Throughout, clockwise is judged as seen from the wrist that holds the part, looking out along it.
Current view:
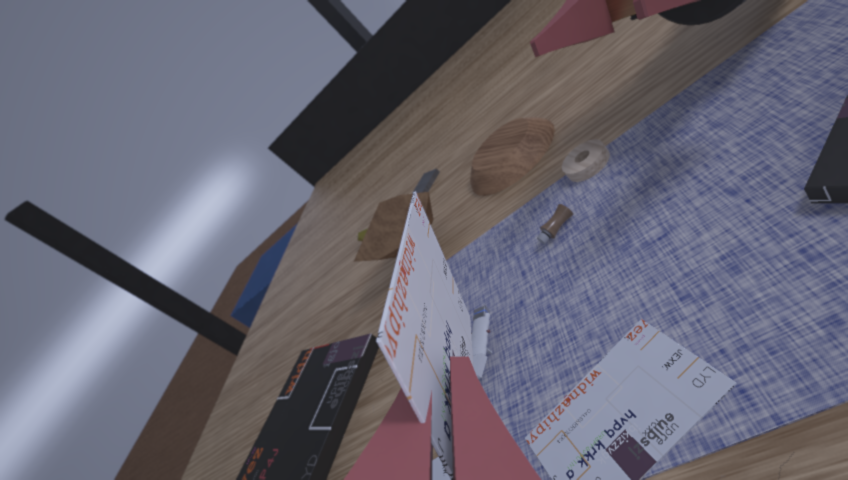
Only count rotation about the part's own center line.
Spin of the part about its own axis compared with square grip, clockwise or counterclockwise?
Counterclockwise
